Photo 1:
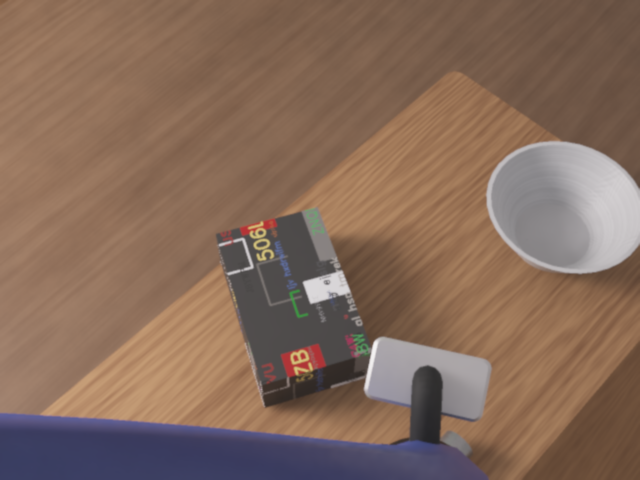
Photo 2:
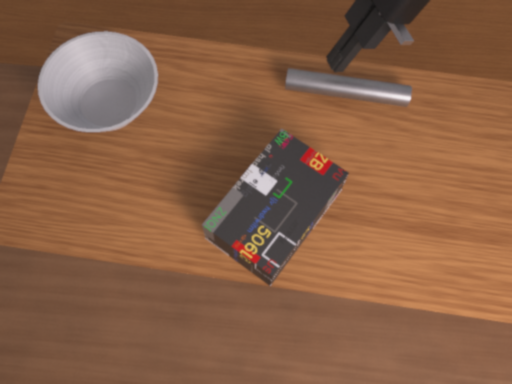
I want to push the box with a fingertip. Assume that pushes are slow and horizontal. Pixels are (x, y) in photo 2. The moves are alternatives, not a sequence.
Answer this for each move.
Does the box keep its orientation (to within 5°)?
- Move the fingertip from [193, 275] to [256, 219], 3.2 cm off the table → Yes.
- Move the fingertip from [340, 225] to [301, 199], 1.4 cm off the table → No.
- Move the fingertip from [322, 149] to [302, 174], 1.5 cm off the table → Yes.
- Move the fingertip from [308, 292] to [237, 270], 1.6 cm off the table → No.
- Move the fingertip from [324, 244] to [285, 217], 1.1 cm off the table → Yes.
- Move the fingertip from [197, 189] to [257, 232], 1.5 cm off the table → No.
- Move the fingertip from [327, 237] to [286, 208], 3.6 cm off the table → Yes.
